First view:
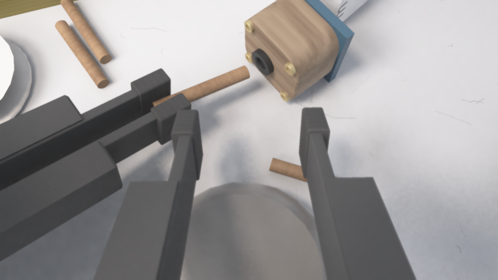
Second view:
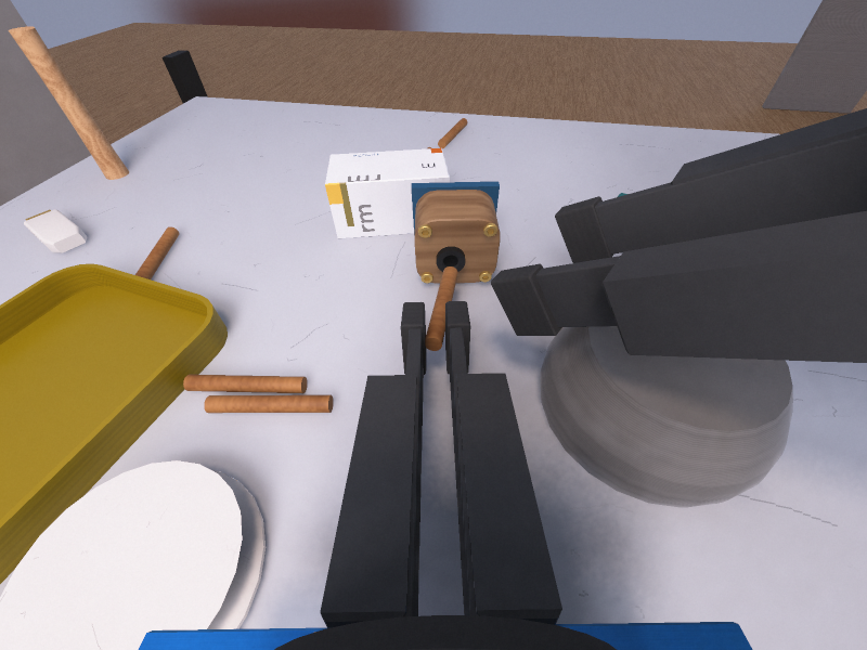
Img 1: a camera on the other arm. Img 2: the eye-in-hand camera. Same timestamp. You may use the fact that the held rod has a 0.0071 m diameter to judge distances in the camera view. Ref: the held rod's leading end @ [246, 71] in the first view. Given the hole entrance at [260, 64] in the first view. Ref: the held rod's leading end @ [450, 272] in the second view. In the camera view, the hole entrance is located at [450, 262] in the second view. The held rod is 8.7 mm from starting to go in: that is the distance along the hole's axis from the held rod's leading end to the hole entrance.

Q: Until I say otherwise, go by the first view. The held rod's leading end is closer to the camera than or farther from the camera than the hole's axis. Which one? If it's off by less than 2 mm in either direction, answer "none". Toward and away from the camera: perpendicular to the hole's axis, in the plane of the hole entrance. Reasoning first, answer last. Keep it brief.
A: The first view: tip at [246, 71], hole at [260, 64]
The second view: tip at [450, 272], hole at [450, 262]
Let g be the gap along the axis, d the offset away from the first view's camera, and s the offset downward in the first view
s ≈ -0.7 mm
In the first view it looks 8.0 mm out along the axis: 0.94 g + 0.34 d = 8.0
In the second view it looks -0.4 mm across the axis (right is positive): -0.48 d + 0.88 s = -0.4
Solving: g = 8.7 mm, d = -0.4 mm
Answer: none
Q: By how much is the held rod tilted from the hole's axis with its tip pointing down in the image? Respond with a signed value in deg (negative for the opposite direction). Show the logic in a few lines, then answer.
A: Tip at [246, 71]
30 mm back along its center line: [193, 93]
If it were straight, that would be at [199, 104]
The difference has a component of 12.6 px up in the image
At about 2.04 px/mm, that's 12.6 / 2.04 = 6.2 mm
Its back end leans asin(6.2 / 30) = 12° that way, so its tip points down in the image
Answer: +12
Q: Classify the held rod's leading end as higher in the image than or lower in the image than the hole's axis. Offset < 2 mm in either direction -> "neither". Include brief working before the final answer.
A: Tip at [246, 71], hole at [260, 64]
Gap along the axis ≈ 8.7 mm
Pushed straight in, it lands at [259, 62]
Its miss has a component of 1.4 px up in the image
Scale that way ≈ 1.94 px/mm
Offset = 1.4 / 1.94 = 0.7 mm
Answer: neither
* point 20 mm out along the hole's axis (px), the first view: [229, 85]
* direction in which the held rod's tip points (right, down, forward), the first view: [0.88, -0.41, 0.26]
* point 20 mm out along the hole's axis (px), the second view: [452, 289]
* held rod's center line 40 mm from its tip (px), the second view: [437, 327]
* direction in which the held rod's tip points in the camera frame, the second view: [0.17, -0.67, 0.72]
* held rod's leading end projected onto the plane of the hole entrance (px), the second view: [449, 261]
